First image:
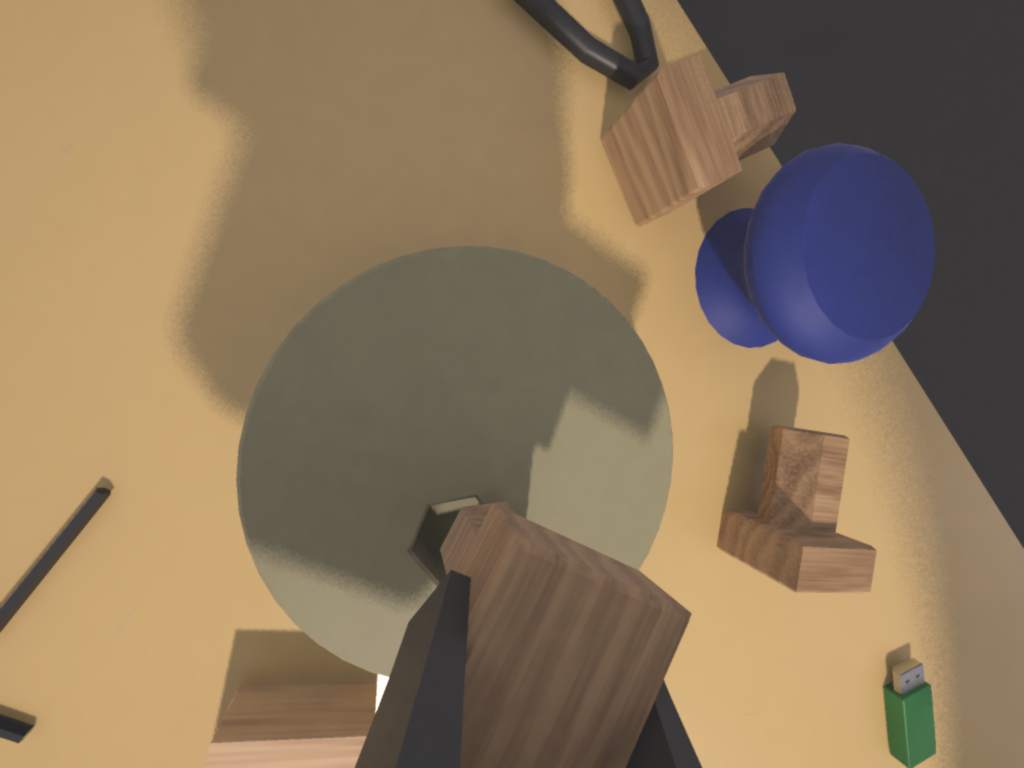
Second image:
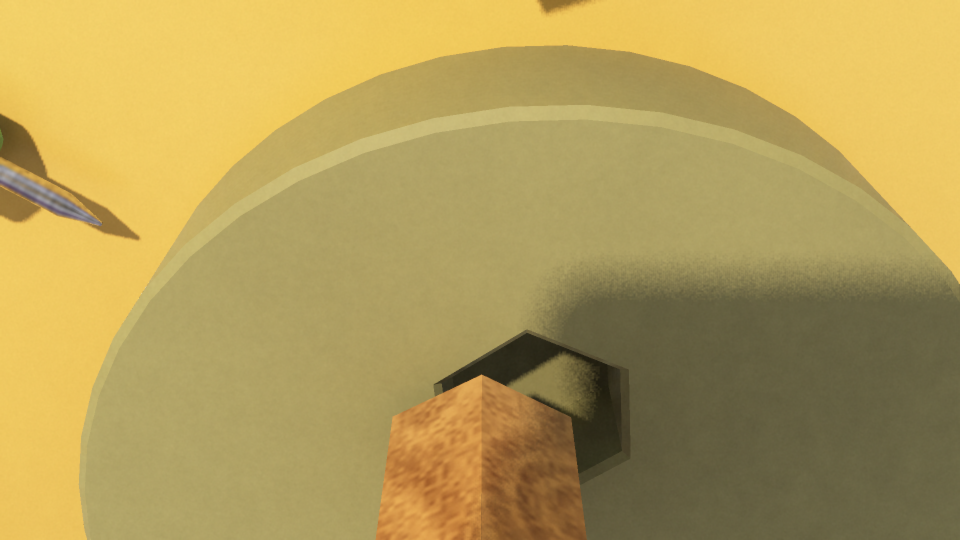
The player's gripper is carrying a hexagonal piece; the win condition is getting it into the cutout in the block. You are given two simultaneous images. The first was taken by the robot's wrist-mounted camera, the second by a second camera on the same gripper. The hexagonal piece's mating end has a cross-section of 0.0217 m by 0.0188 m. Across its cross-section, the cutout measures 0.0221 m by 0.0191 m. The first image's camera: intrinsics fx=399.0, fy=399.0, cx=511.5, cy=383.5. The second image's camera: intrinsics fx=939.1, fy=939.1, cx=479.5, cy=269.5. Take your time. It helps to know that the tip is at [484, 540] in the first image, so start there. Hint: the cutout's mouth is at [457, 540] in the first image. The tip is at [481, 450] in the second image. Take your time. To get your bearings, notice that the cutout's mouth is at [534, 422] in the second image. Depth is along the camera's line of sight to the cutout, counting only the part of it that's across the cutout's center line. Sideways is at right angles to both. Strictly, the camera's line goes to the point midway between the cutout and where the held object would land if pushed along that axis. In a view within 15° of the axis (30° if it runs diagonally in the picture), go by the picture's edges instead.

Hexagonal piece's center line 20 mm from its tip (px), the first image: [506, 582]
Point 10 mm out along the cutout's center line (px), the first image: [463, 559]
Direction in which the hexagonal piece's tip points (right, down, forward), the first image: [-0.28, -0.03, 0.96]
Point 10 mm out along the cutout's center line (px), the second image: [539, 484]
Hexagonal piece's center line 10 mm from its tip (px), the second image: [481, 516]
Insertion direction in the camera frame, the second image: [0.00, -0.47, 0.88]
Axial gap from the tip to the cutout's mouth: 1.3 mm
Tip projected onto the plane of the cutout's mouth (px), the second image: [481, 443]
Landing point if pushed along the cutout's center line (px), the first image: [483, 538]
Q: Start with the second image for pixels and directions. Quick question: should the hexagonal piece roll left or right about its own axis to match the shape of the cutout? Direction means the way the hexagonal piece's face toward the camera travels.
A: Left
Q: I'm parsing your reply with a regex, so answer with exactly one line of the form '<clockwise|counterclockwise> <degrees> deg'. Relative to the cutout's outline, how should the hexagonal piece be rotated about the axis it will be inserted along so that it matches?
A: counterclockwise 5 deg
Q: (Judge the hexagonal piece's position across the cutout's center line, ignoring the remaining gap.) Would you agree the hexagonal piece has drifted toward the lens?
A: No
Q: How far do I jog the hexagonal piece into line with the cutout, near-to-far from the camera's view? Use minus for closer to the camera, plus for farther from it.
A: -2.6 mm
